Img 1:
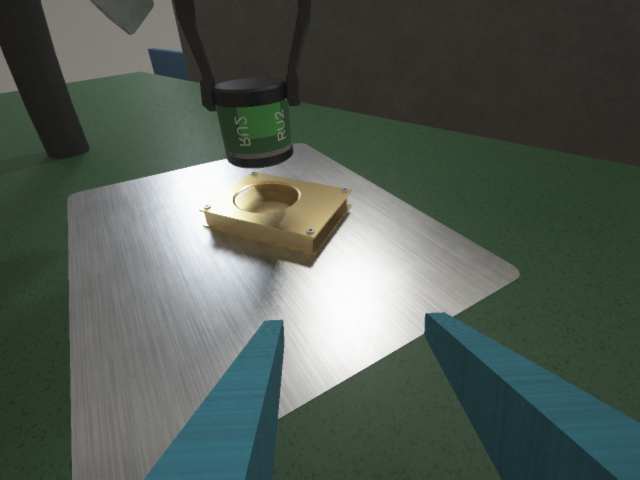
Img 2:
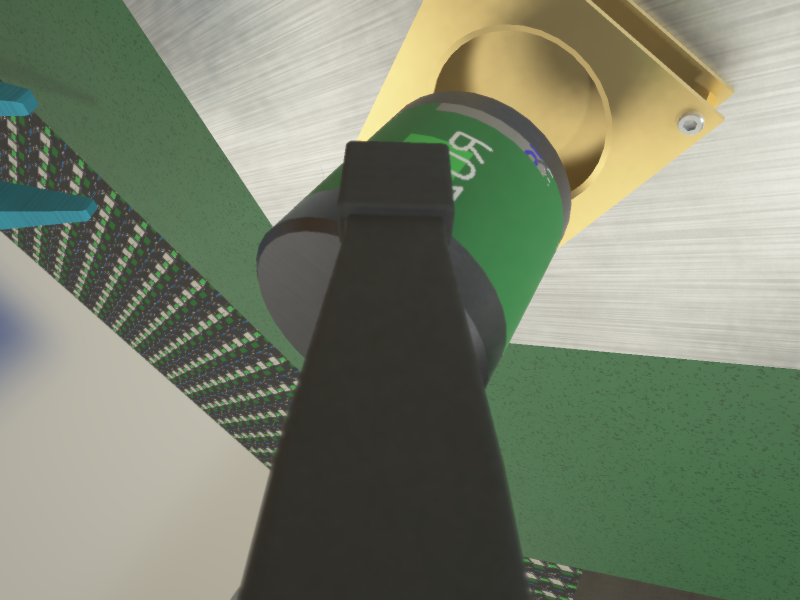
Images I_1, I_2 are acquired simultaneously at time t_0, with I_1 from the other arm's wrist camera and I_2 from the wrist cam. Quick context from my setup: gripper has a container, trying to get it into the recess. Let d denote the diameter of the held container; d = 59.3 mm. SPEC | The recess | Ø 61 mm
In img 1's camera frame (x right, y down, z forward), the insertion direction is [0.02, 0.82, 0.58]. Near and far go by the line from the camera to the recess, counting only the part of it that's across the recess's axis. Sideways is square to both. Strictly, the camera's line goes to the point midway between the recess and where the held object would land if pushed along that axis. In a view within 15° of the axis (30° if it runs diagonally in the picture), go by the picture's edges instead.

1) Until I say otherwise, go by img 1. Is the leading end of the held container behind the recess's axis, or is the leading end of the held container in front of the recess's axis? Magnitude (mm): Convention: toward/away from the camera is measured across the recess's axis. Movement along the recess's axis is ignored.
3.1 mm behind
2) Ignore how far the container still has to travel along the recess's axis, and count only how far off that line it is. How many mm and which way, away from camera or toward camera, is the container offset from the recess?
3.1 mm away from the camera.
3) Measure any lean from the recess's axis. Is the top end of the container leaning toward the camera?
No
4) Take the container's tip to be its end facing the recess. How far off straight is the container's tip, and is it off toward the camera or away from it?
2°, toward the camera
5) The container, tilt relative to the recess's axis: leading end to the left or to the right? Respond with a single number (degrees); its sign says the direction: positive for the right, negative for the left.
2
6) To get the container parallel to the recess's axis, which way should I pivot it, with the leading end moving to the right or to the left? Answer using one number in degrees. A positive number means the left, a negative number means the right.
2
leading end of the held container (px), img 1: (260, 157)
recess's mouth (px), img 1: (266, 195)
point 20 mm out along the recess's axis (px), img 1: (264, 176)
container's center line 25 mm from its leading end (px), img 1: (256, 128)
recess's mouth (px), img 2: (511, 127)
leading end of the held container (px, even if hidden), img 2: (470, 188)
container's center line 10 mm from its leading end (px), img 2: (455, 207)
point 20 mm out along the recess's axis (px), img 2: (486, 158)
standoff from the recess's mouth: 37.9 mm
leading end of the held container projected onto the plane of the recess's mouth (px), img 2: (520, 126)
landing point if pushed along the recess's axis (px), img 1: (265, 194)
